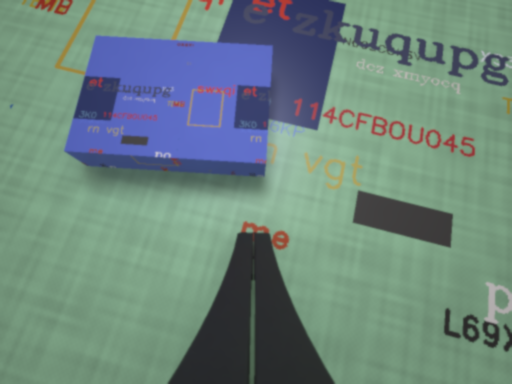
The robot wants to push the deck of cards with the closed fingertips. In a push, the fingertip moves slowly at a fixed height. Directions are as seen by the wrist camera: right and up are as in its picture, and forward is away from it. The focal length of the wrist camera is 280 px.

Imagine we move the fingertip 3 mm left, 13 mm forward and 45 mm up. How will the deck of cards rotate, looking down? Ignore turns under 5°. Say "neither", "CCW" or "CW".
CCW

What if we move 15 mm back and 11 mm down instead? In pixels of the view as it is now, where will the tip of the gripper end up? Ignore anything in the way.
(253, 266)

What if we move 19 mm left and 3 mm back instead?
(213, 235)
